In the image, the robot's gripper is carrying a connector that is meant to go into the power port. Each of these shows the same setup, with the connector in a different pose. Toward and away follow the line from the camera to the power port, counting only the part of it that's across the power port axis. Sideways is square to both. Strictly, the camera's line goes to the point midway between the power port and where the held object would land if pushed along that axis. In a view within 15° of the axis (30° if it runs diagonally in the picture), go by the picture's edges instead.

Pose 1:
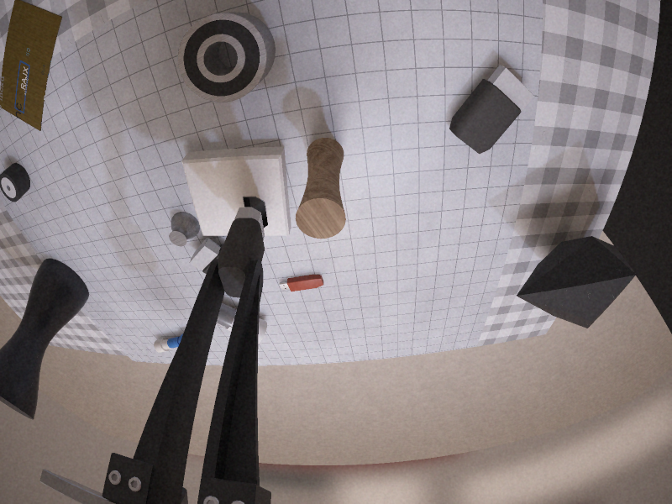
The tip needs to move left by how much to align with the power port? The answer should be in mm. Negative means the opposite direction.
0

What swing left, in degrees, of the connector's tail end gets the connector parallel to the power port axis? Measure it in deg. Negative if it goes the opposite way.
0.0

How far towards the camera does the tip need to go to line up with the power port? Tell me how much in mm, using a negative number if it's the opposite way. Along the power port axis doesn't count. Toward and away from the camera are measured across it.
0
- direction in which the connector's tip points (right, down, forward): [0.00, -0.67, 0.74]
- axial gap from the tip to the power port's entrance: 10 mm

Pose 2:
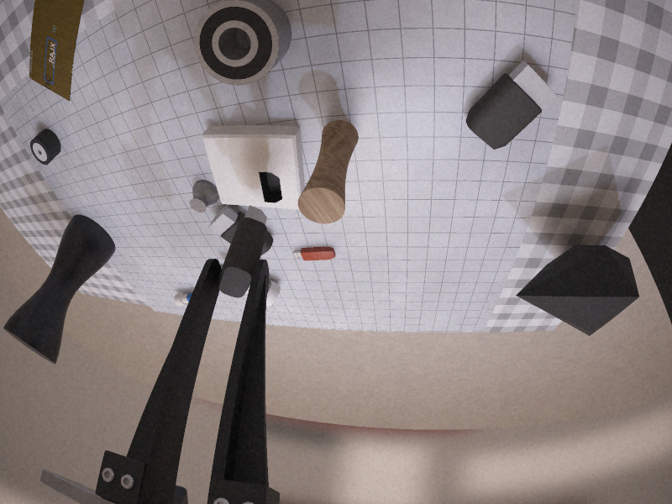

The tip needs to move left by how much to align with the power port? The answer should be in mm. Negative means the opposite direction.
-1

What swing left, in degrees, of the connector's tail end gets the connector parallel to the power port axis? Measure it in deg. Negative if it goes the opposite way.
+3.6

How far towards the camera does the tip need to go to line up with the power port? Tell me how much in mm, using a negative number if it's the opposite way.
+5
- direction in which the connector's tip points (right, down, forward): [0.00, -0.67, 0.74]
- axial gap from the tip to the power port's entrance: 29 mm

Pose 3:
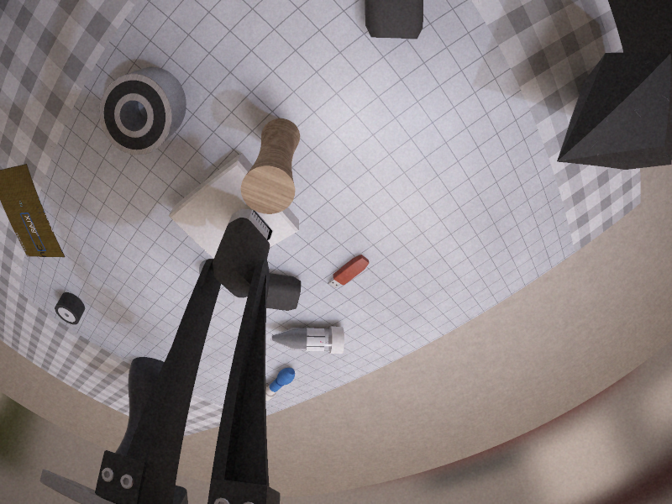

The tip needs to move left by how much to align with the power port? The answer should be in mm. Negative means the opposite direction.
-2

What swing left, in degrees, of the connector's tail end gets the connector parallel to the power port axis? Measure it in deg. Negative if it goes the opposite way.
-3.2

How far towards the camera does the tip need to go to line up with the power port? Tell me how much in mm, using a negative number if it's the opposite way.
-3
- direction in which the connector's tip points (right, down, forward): [0.00, -0.67, 0.74]
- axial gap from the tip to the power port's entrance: 2 mm

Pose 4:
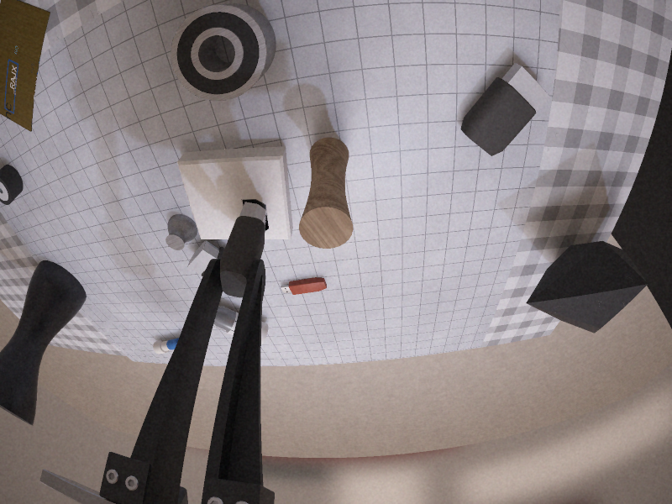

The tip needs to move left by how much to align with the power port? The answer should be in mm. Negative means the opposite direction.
0

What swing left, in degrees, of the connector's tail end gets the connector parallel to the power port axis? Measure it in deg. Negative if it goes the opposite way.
-1.4
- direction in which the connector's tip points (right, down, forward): [0.06, -0.75, 0.66]
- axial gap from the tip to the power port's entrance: 2 mm

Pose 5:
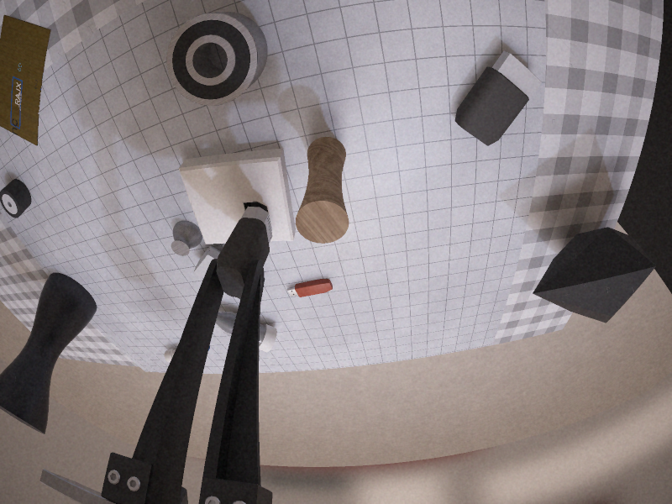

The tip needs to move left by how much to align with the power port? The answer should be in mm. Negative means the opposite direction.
+2

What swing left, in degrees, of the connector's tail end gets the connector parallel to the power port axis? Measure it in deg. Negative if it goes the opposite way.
-7.2
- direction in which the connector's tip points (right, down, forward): [0.14, -0.67, 0.73]
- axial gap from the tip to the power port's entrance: 3 mm

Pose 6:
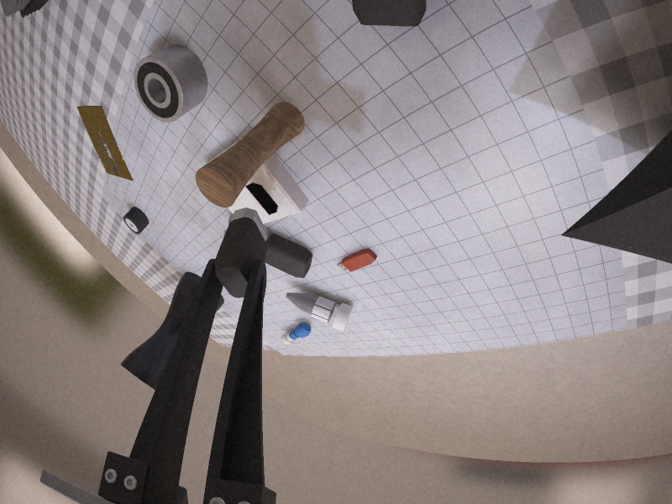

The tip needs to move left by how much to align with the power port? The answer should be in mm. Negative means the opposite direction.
+5

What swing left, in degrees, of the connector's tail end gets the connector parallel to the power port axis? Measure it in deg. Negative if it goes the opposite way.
+12.4
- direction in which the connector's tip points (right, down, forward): [0.00, -0.67, 0.74]
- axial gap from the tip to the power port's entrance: 21 mm

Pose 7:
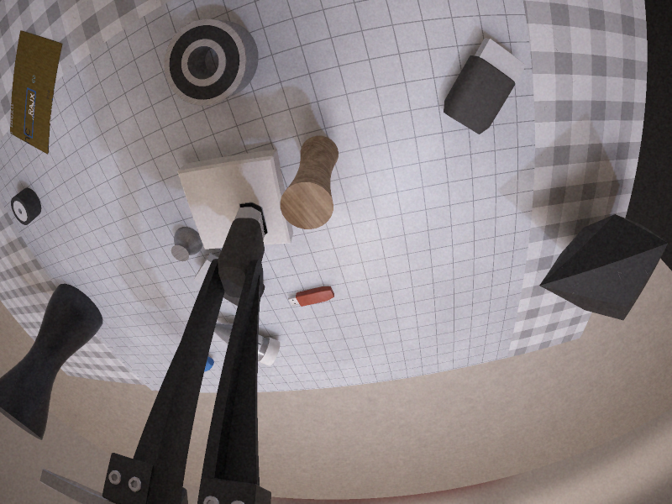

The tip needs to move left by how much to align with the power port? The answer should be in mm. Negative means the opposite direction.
0

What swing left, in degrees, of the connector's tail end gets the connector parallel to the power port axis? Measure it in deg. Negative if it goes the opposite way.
+4.4

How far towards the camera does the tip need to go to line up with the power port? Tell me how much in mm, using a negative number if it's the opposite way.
0
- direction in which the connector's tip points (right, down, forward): [0.00, -0.67, 0.74]
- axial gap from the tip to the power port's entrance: 3 mm

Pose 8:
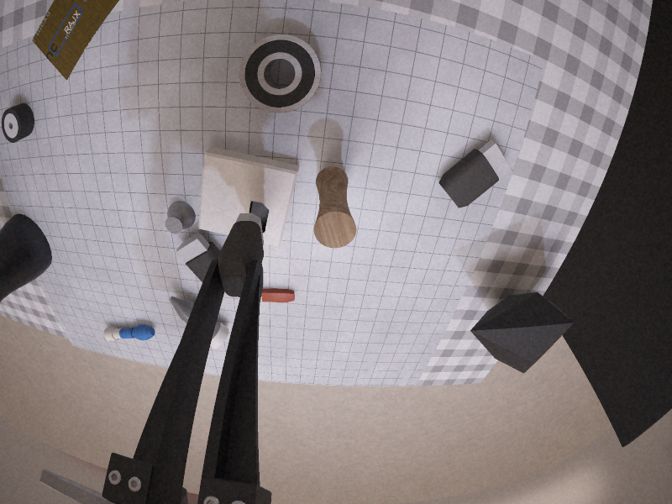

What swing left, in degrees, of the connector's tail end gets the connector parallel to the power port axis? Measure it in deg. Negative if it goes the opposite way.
-0.9

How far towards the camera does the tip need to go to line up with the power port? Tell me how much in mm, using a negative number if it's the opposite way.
-4
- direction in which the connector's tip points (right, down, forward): [-0.03, -0.55, 0.83]
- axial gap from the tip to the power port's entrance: 22 mm
